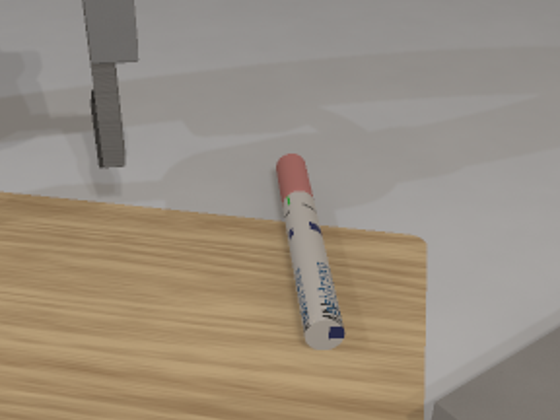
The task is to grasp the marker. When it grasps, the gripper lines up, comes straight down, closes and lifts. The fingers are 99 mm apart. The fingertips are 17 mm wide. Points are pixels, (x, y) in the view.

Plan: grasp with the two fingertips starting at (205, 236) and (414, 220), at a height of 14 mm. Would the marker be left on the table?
Yes
